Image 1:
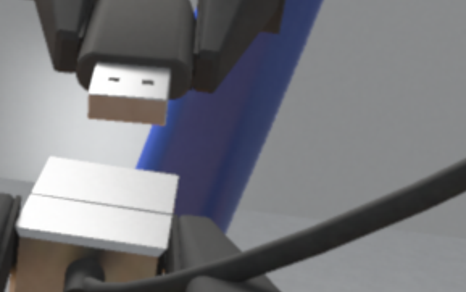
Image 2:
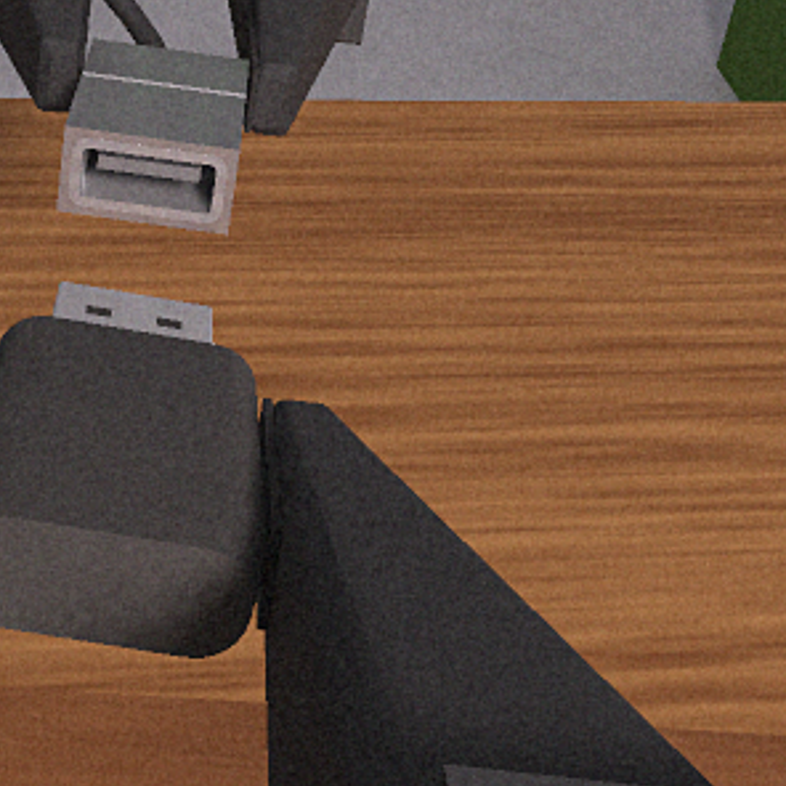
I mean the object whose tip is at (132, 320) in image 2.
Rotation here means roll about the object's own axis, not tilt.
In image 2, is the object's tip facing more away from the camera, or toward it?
away

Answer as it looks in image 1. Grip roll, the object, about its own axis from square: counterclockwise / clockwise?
counterclockwise

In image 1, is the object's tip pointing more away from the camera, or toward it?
toward

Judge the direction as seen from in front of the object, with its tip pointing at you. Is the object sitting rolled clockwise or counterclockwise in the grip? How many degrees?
counterclockwise, 3°
